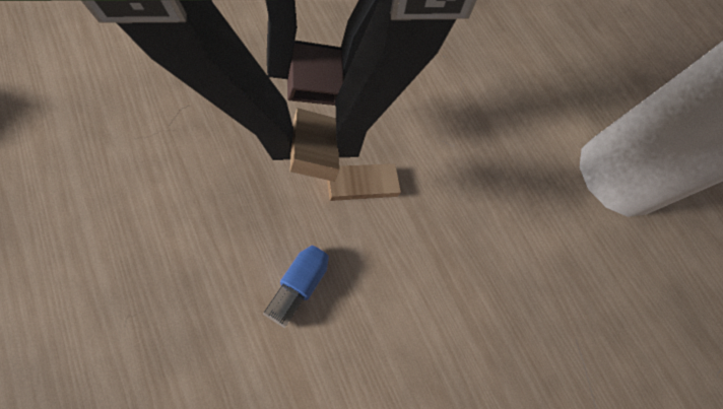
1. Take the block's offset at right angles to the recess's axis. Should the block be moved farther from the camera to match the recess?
Yes
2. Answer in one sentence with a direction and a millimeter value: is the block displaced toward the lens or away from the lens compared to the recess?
It is displaced 2.1 mm toward the lens.
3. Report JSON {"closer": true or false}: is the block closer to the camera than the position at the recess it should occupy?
{"closer": true}
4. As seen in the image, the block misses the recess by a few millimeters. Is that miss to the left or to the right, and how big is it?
To the left, 0.7 mm
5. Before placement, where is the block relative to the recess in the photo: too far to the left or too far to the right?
It's too far to the left.
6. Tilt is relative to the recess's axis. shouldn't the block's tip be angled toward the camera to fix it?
yes
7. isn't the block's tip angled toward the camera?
no
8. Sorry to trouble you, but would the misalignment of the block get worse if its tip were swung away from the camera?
Yes
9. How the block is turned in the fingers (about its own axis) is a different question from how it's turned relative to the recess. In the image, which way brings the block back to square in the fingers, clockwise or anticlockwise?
anticlockwise
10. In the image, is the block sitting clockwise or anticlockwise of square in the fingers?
clockwise
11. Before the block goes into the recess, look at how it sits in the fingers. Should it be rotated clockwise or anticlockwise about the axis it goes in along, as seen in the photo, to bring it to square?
It should be rotated anticlockwise.
